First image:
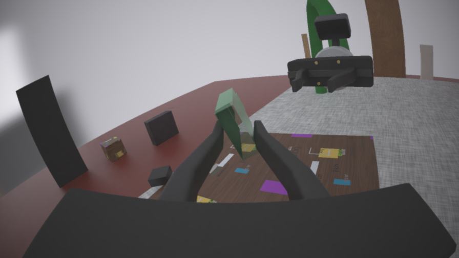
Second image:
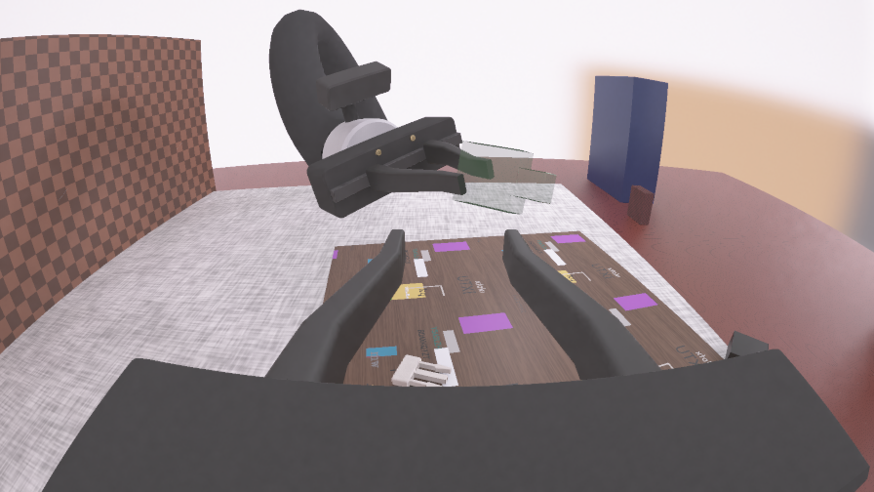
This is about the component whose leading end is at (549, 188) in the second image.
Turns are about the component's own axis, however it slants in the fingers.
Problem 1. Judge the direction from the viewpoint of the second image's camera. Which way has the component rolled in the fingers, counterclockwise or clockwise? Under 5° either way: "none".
Clockwise
